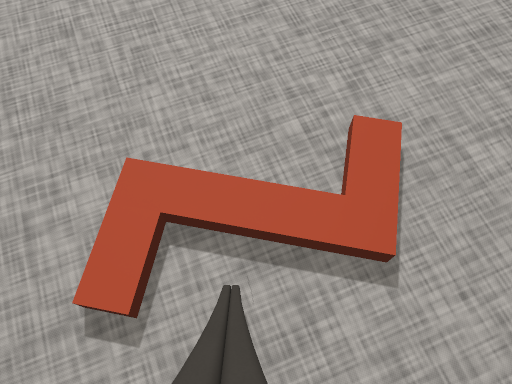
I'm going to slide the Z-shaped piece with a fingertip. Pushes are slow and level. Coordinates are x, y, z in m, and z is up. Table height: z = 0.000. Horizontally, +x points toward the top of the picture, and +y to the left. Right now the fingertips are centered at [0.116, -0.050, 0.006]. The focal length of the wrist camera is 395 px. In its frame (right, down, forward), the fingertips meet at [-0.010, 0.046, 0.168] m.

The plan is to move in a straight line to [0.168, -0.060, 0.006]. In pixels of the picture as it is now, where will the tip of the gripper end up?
[256, 190]

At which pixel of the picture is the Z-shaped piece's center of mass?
[253, 208]

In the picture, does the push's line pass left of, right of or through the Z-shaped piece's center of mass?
Through it

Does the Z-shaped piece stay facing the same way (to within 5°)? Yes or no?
Yes

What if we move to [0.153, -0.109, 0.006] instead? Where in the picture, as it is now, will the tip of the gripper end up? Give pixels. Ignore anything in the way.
[361, 220]

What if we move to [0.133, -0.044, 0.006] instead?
[220, 262]
